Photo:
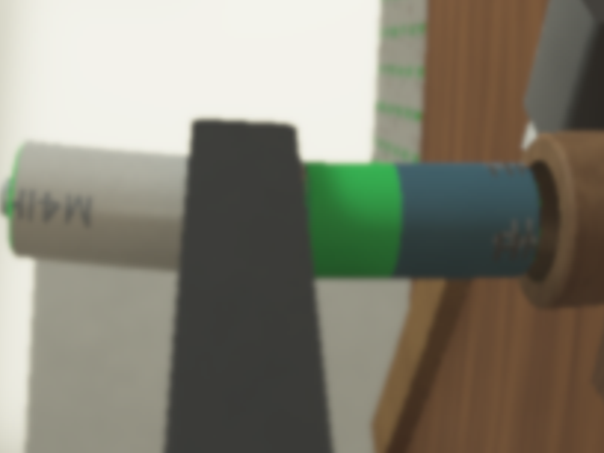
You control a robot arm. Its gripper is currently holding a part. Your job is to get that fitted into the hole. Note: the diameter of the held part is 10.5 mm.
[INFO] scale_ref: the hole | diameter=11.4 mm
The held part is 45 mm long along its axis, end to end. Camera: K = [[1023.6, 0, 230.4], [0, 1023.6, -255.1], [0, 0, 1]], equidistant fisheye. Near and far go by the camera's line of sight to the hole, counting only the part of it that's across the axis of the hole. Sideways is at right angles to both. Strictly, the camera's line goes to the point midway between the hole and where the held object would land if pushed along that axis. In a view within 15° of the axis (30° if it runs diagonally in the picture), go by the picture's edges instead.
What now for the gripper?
It's lined up and straight, so push it straight in.
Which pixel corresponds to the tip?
(522, 219)
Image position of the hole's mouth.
(537, 221)
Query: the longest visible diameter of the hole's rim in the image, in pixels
124 px
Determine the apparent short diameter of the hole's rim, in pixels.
44 px
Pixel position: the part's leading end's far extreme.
(504, 220)
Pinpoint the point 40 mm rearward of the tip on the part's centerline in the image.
(63, 203)
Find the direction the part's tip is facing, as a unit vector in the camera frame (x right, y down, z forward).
[1.00, 0.08, 0.03]
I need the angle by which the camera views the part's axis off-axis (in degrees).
70.7°
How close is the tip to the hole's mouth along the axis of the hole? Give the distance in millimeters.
1.5 mm
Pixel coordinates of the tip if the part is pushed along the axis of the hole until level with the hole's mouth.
(538, 219)
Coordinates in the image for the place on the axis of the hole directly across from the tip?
(521, 221)
